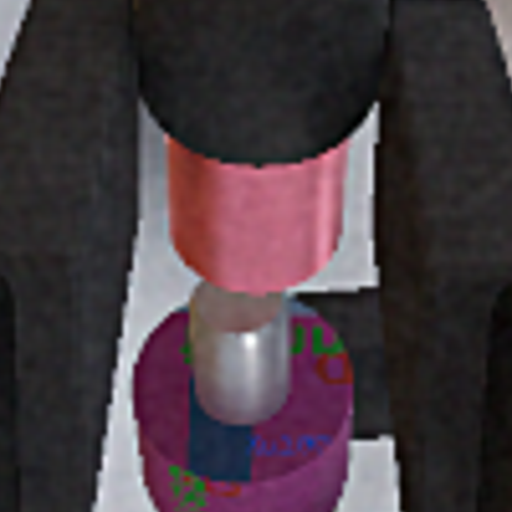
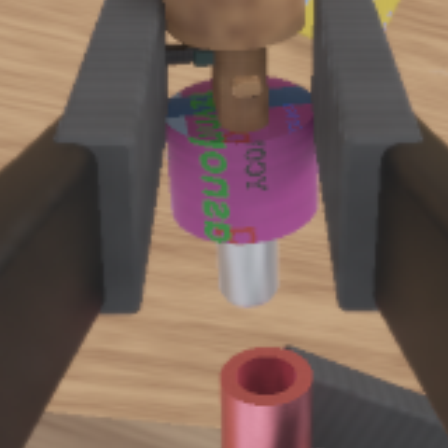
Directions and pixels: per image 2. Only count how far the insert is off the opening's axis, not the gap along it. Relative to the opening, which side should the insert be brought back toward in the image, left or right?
Right
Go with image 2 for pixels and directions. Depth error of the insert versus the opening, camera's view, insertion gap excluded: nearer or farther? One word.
farther
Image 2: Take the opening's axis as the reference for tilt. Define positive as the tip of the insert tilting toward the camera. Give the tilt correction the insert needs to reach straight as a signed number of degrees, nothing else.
2
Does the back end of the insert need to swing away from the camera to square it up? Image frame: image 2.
Yes
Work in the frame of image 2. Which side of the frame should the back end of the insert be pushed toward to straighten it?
Right
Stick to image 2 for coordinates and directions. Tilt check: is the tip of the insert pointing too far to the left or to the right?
right
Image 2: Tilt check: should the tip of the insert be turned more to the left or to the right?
left
